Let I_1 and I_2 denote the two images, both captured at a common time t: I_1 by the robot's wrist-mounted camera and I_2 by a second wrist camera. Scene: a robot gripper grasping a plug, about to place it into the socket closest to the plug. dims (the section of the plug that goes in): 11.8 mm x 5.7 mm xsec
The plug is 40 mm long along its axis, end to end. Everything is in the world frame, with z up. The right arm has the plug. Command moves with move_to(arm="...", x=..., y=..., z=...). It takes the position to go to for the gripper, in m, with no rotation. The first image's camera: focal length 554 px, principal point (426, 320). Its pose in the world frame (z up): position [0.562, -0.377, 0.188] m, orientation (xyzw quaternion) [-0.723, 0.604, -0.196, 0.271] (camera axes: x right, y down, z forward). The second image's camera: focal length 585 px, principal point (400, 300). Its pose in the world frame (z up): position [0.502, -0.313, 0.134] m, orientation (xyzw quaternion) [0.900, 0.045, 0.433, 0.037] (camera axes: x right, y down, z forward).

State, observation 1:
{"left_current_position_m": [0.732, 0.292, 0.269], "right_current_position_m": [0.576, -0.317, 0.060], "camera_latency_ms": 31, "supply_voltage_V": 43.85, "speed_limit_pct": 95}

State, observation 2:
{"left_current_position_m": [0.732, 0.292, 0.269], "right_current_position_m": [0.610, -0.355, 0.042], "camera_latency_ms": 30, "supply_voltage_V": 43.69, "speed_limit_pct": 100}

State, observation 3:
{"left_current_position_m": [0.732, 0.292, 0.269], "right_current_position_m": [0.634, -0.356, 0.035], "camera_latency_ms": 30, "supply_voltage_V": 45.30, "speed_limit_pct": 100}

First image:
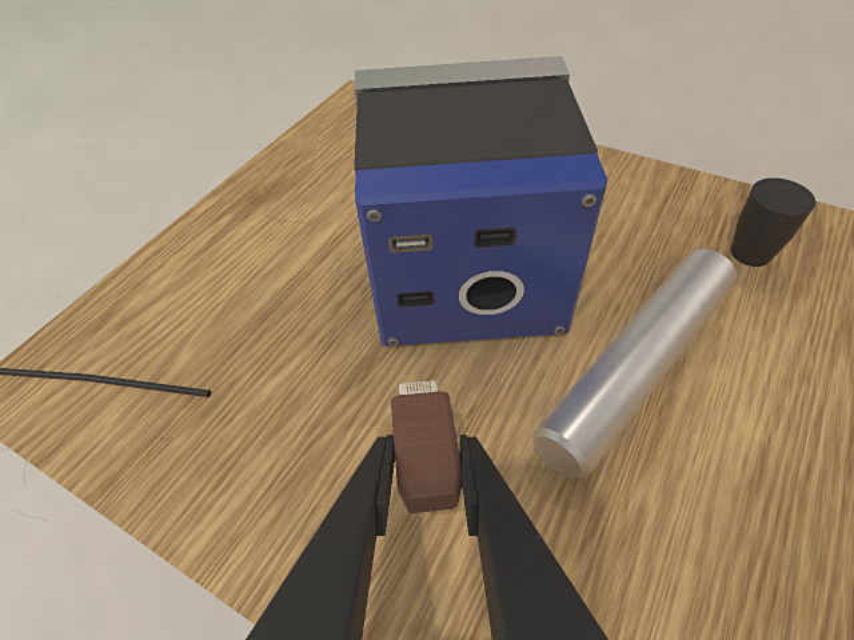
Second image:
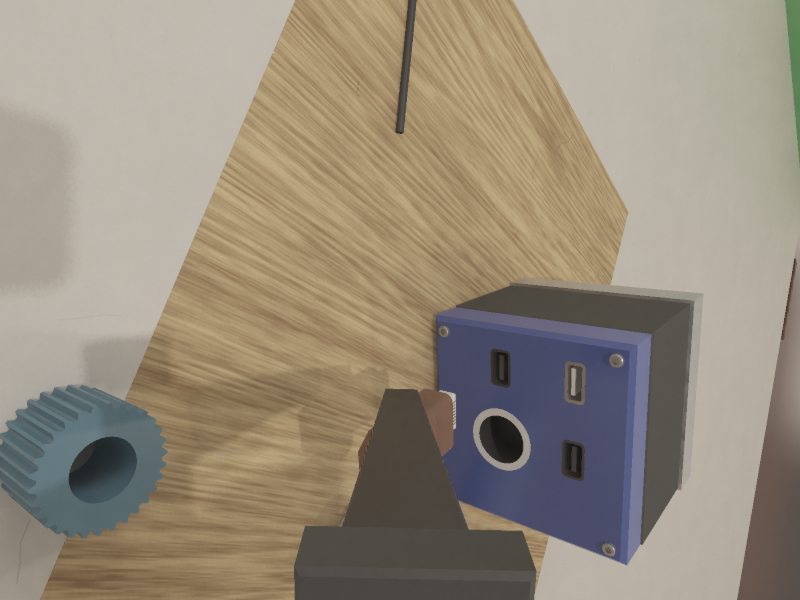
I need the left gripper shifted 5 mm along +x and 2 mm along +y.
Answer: move_to(arm="left", x=0.737, y=0.294, z=0.269)
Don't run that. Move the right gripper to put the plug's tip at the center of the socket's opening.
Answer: move_to(arm="right", x=0.675, y=-0.346, z=0.029)
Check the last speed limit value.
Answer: 100%
